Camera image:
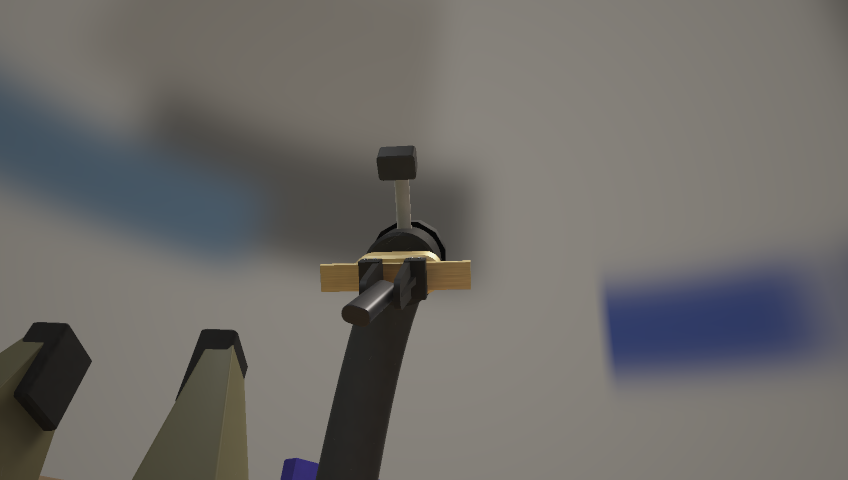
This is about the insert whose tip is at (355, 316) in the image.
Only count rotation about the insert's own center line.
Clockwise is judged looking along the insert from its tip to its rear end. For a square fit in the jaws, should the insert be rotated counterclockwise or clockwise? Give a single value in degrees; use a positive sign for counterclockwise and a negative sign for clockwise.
19
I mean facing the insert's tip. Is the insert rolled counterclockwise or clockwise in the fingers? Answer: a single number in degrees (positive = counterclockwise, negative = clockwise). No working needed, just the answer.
-19
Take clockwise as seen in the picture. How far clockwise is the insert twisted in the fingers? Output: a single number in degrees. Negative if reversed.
19
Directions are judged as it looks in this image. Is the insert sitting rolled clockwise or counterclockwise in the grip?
Clockwise
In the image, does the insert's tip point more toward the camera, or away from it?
Toward
